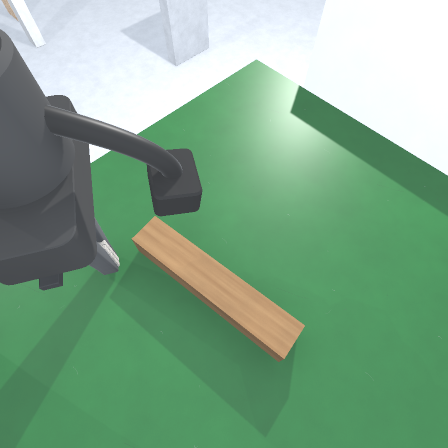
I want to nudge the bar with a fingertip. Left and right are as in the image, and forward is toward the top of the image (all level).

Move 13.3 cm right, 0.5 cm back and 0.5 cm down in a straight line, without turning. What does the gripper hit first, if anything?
The bar
